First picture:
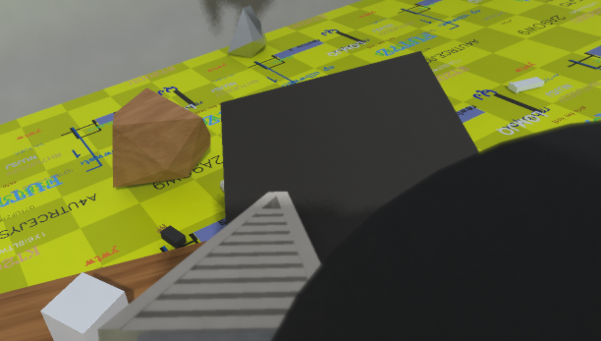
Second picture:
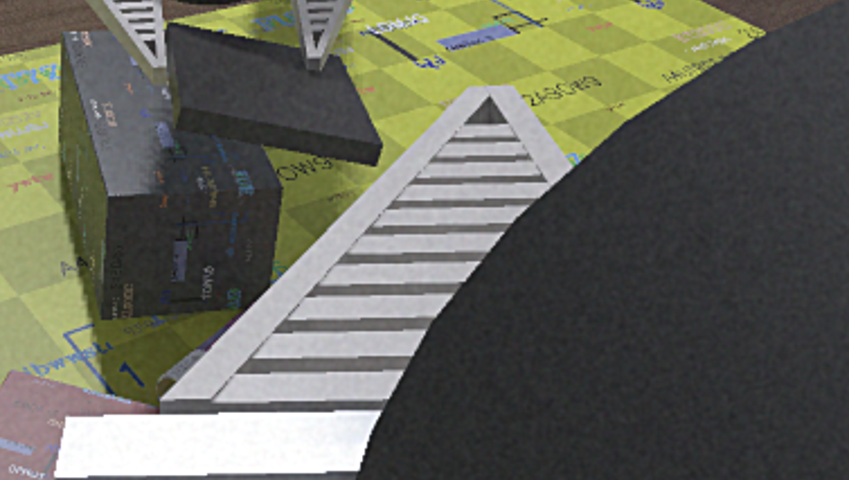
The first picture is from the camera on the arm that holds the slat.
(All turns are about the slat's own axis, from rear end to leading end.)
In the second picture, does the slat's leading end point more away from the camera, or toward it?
Toward

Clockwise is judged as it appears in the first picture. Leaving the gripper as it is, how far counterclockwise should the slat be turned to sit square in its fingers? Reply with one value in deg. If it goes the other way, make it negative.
-16

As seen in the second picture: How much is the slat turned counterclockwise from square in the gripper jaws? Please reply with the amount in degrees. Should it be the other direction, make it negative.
-16

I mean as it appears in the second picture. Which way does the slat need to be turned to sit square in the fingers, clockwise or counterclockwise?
Counterclockwise

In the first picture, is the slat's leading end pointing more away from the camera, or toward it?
Away

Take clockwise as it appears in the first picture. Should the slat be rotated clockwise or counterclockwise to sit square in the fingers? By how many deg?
16 degrees clockwise
